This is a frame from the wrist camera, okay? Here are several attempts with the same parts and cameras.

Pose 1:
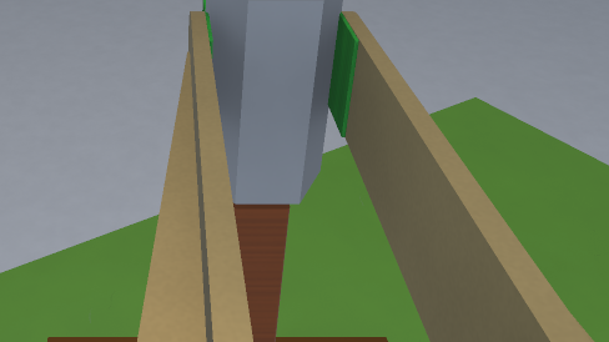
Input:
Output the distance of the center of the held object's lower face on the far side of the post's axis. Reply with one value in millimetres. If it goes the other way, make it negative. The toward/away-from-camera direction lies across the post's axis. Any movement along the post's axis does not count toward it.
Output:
+0.1

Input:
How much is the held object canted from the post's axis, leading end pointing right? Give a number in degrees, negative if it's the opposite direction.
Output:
0

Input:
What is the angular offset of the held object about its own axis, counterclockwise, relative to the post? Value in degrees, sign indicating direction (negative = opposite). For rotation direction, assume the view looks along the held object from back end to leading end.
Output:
0

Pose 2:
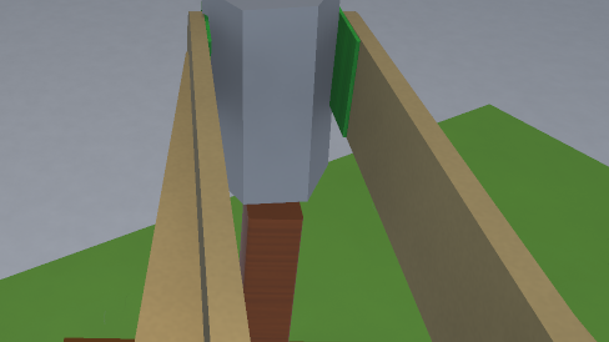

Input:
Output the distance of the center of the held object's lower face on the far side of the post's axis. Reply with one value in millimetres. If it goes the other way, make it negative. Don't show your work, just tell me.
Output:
-1.5

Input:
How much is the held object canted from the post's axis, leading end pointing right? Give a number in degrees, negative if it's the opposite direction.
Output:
+3

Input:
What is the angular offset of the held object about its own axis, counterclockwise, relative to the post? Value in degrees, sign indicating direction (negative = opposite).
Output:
+1

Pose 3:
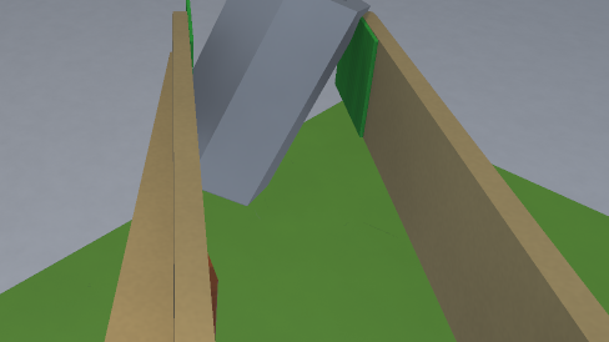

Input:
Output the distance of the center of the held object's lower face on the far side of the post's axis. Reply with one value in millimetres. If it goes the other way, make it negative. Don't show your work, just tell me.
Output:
-1.8

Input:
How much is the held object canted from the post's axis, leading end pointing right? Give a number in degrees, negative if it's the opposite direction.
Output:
-23

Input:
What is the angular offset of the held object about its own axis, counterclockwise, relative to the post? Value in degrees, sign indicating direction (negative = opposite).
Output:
-12

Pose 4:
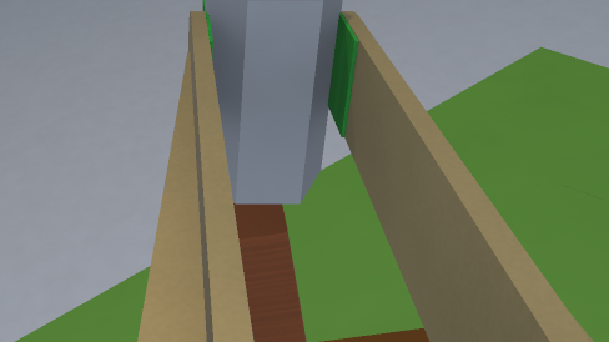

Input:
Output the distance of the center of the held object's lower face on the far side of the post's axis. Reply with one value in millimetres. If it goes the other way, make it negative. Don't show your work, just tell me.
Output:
+3.1

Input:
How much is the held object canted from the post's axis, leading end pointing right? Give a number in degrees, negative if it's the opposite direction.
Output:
-12

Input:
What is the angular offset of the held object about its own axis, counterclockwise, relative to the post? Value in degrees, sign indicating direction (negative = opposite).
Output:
+1
